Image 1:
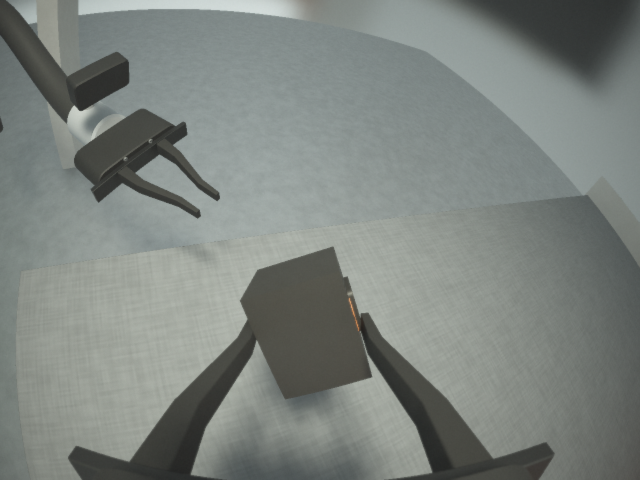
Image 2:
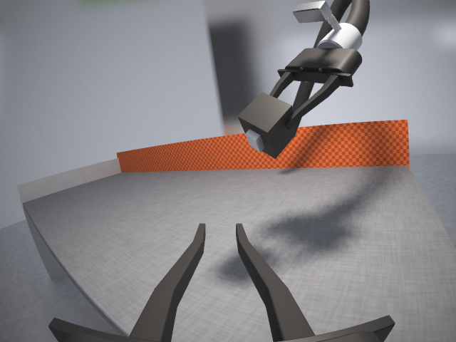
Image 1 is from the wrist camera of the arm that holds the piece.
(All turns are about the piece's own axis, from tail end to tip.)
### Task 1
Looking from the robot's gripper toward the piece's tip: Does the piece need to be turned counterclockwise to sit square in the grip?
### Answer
no
